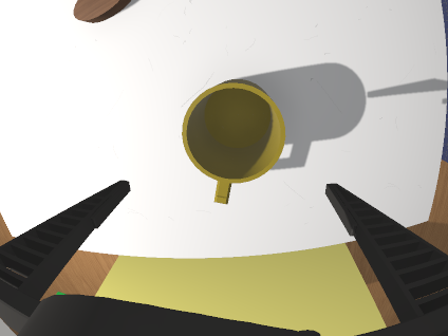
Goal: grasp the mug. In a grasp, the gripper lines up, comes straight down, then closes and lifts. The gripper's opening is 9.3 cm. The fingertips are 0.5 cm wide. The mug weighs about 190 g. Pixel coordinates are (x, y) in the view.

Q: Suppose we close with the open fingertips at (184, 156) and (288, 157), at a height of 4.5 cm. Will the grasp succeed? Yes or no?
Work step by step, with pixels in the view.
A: Way in: clear.
The fingers overlap it by 3.5 cm from their tips.
Width at the pads: 4.7 cm
Once gripped, the pads press on it head-on.
Weight: about 190 g
Center of mass: (234, 128), 2.3 cm horizontally from the middle of where it's gripped
The pads can hold that.
Answer: Yes
